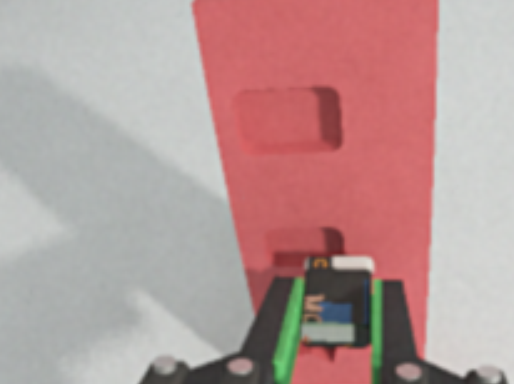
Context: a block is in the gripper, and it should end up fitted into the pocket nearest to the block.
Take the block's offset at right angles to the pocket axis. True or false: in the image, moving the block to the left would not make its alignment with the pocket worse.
True
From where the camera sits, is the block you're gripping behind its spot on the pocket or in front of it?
Behind
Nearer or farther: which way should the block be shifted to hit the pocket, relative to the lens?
Nearer
